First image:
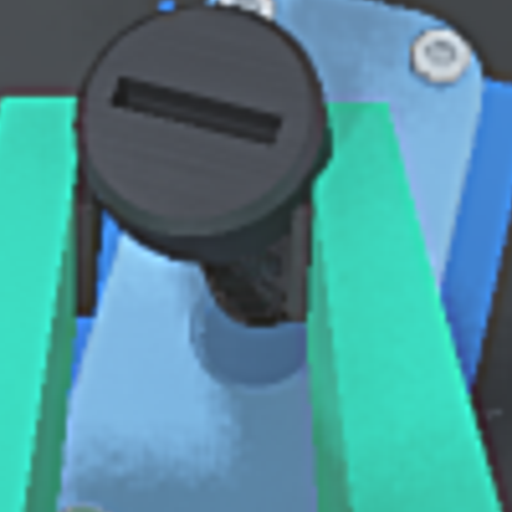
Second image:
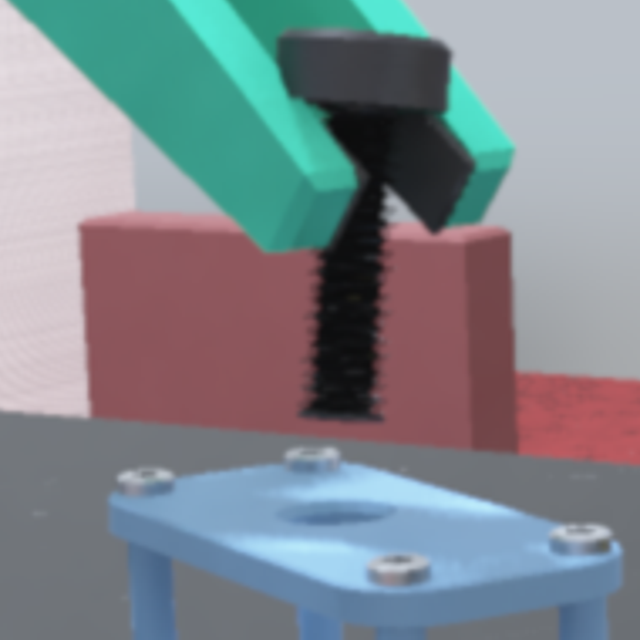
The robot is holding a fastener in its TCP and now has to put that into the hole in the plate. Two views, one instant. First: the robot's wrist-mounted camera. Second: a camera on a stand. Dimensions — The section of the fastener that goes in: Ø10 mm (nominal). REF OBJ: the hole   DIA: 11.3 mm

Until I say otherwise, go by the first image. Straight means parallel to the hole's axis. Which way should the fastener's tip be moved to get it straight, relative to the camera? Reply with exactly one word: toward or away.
toward

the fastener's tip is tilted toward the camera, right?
no

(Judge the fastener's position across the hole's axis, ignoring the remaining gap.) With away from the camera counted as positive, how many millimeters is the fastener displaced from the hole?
1.5 mm

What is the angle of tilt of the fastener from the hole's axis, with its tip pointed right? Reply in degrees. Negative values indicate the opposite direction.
9.0

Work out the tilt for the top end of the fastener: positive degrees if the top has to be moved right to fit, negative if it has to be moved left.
+9.0°
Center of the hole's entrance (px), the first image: [258, 329]
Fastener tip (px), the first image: [263, 281]
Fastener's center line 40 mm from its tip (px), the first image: [198, 118]
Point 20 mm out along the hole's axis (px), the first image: [266, 263]
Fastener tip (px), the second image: [340, 419]
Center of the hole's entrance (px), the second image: [336, 512]
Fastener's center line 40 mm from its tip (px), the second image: [364, 49]
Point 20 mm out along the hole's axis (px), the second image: [328, 331]
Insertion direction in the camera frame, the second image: [0.03, 0.98, 0.20]
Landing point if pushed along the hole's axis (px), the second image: [345, 514]
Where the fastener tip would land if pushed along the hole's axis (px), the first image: [258, 314]

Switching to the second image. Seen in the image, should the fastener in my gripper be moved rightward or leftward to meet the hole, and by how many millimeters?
Leftward, 1.0 mm

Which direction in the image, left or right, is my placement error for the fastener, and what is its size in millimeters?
Right, 1.0 mm

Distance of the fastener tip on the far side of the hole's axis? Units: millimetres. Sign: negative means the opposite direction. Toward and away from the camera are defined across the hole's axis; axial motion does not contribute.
-1.2

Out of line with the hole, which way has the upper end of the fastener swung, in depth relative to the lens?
Away from the lens
